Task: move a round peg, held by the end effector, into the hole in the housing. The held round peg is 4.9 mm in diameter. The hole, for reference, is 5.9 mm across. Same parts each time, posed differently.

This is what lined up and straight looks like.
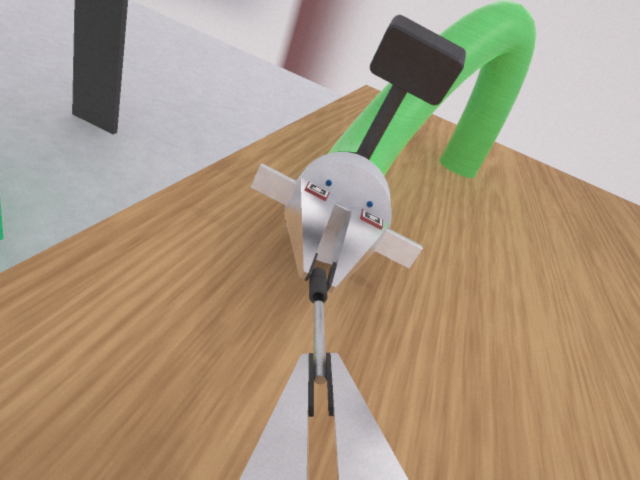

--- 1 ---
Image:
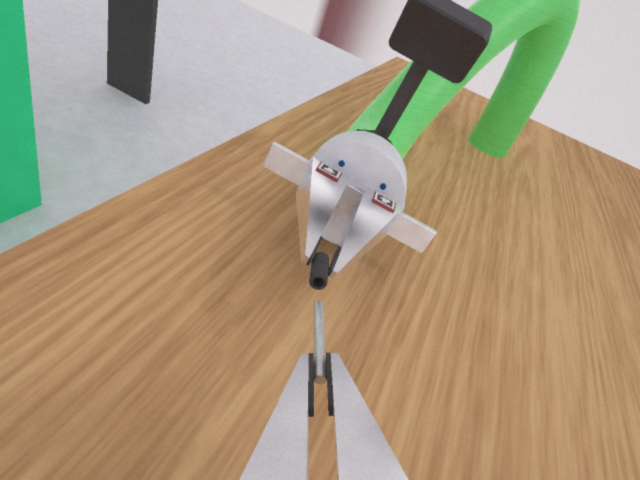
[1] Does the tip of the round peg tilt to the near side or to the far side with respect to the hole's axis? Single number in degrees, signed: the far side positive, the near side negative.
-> 4
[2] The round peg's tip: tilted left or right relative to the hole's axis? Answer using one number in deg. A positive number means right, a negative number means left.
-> -4
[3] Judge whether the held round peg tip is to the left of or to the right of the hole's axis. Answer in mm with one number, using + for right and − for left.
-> 1.3
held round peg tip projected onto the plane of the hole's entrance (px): (319, 294)
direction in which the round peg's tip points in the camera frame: [-0.02, -0.43, 0.90]

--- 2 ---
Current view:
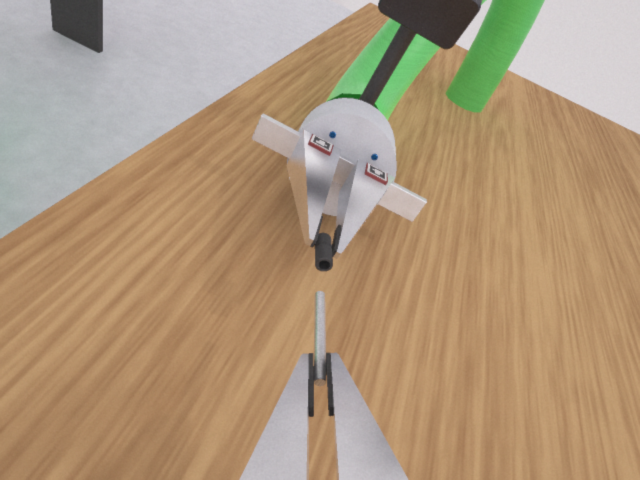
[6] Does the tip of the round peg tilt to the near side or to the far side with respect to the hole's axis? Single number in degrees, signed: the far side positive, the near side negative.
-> 2
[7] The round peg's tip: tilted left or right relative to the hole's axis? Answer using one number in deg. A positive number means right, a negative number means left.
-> 1
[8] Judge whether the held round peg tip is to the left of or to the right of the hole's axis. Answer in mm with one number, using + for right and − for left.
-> -2.6
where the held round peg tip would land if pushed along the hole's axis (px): (319, 271)
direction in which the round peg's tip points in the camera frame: [0.00, -0.56, 0.83]

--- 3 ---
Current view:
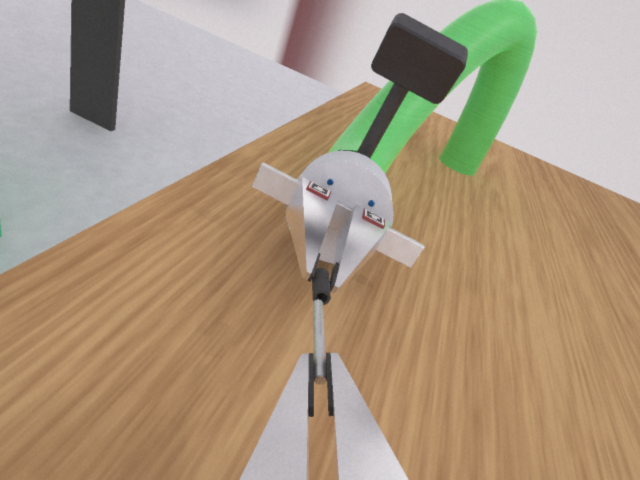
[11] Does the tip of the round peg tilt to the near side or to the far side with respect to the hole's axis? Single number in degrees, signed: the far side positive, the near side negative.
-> 0
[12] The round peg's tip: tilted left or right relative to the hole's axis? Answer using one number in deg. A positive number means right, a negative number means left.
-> 0
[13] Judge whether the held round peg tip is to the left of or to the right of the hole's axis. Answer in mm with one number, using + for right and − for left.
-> -2.0
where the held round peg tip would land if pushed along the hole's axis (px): (317, 296)
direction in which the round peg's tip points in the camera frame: [-0.03, -0.44, 0.90]

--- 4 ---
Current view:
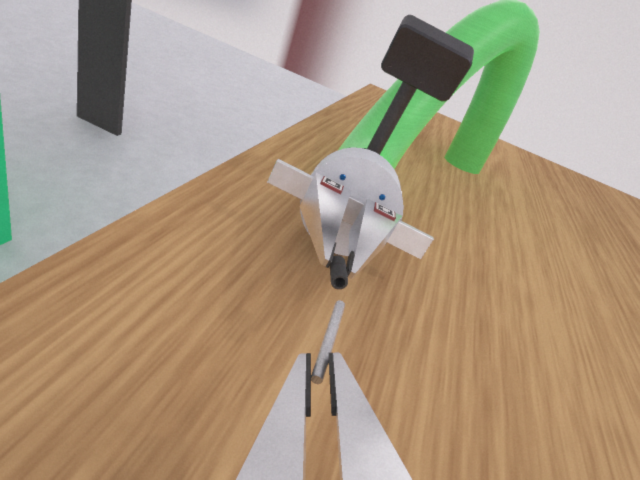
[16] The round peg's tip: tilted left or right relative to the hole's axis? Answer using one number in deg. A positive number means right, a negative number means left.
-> 14
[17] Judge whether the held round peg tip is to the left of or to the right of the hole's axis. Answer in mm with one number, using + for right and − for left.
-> -0.9
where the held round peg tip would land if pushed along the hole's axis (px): (337, 281)
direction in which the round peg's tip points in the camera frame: [0.22, -0.43, 0.87]

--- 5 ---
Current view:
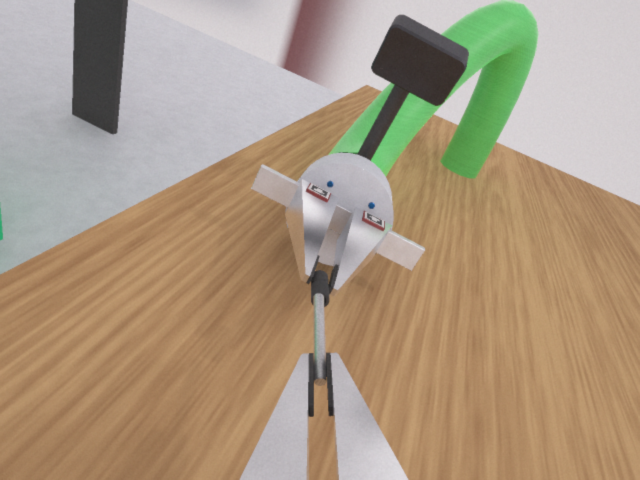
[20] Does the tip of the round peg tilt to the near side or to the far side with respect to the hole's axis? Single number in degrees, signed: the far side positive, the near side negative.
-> -6
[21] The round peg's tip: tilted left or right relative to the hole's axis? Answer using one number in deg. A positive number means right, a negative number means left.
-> 0
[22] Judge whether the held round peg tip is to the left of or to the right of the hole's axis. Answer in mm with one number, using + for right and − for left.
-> -0.7
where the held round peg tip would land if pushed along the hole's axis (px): (318, 293)
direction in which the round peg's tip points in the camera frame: [-0.02, -0.53, 0.85]

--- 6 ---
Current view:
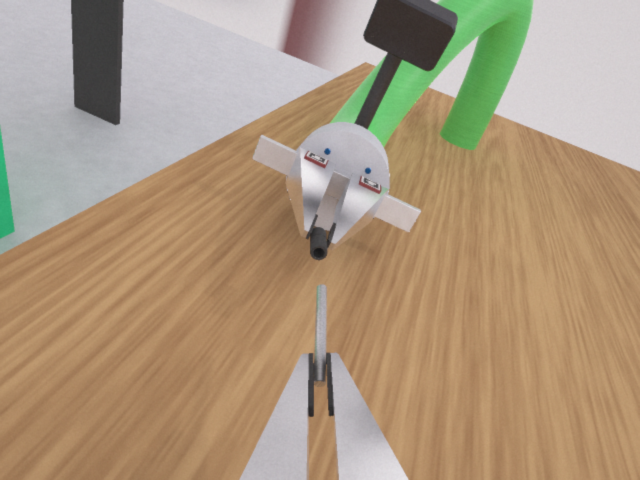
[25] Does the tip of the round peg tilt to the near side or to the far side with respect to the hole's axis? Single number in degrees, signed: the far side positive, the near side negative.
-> -13
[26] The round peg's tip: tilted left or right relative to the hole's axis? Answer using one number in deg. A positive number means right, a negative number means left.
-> 3
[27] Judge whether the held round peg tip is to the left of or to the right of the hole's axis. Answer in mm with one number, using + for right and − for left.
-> 0.8
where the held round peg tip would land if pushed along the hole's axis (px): (320, 258)
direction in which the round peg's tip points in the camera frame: [0.02, -0.65, 0.76]

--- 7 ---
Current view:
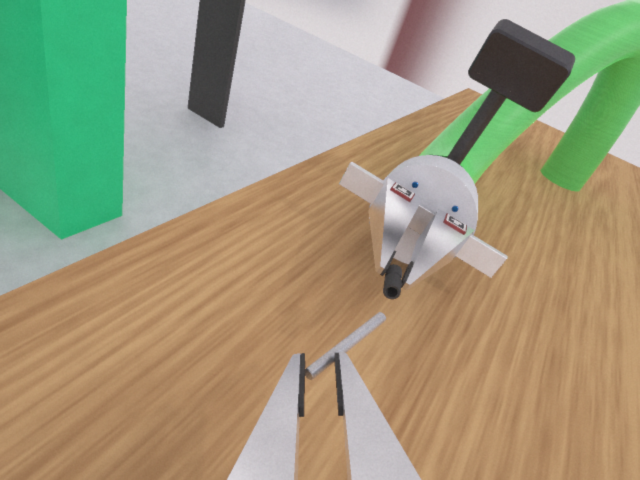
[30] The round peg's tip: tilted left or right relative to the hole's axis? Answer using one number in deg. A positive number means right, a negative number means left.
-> 30
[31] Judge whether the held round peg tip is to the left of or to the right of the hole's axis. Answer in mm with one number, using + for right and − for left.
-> -3.3
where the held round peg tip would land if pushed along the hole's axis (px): (385, 287)
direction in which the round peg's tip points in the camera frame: [0.66, -0.32, 0.68]
